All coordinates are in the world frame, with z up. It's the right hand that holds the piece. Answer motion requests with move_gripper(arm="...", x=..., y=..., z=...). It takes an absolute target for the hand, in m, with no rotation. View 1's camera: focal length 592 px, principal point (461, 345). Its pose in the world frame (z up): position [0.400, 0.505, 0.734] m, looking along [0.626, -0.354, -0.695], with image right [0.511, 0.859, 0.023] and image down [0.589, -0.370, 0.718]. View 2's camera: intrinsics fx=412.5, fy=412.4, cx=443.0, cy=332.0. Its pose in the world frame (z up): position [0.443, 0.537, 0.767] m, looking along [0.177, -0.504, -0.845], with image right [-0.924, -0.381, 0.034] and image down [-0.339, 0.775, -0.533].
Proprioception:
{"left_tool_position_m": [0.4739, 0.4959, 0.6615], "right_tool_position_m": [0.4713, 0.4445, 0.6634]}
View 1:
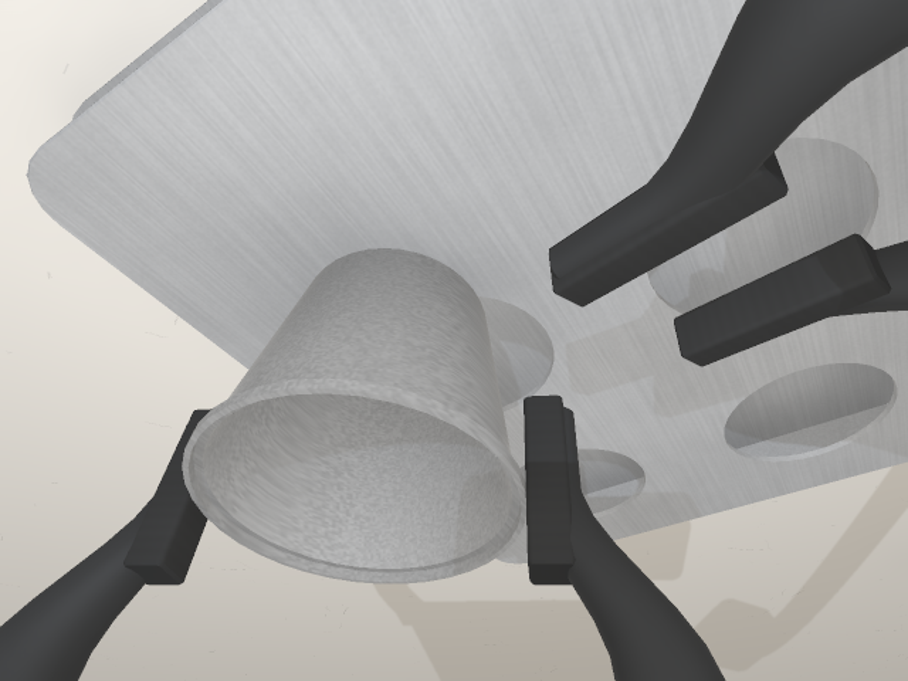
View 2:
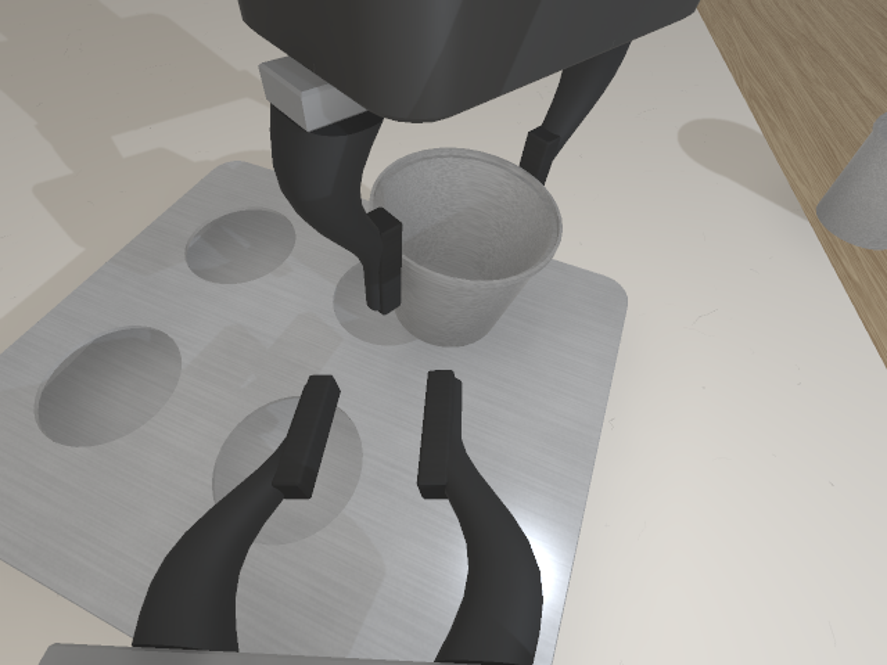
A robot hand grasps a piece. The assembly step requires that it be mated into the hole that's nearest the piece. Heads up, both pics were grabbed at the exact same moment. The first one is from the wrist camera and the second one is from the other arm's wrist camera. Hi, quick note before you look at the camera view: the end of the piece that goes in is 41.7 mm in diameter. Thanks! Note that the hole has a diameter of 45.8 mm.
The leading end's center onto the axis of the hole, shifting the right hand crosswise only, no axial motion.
move_gripper(arm="right", x=0.4931, y=0.4496, z=0.6634)
